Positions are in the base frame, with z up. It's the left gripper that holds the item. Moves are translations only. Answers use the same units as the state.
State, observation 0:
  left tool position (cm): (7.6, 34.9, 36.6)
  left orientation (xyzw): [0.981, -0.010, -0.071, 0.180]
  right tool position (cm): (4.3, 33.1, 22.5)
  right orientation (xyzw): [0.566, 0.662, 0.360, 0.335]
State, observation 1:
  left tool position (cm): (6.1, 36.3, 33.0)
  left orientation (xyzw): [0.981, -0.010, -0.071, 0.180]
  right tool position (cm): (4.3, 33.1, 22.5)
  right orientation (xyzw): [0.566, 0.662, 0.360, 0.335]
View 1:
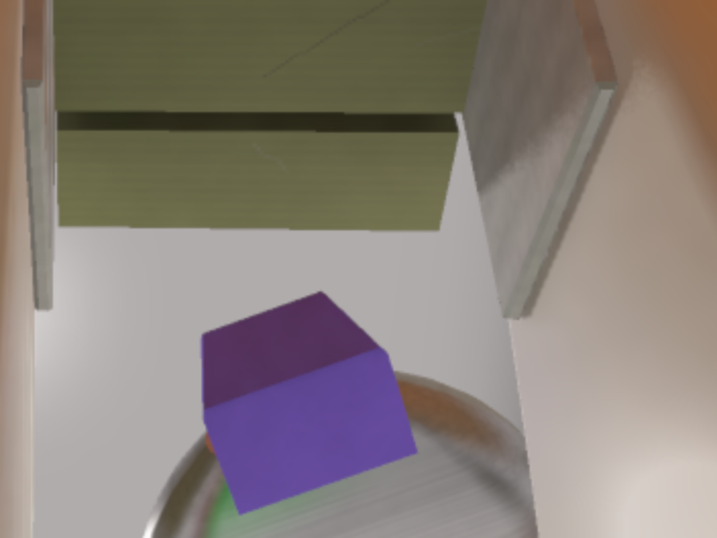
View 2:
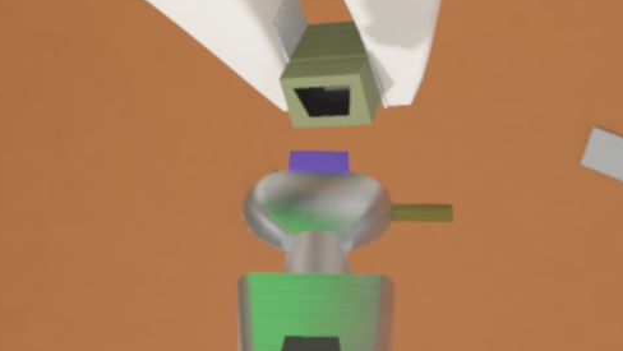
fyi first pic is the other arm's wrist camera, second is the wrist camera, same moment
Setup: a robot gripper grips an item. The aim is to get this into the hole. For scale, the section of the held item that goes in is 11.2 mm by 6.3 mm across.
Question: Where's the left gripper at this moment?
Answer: (6.1, 36.3, 33.0)
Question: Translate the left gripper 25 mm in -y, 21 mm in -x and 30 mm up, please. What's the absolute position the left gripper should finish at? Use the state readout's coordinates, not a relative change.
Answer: (4.0, 33.8, 36.0)
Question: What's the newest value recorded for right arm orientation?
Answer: [0.566, 0.662, 0.360, 0.335]
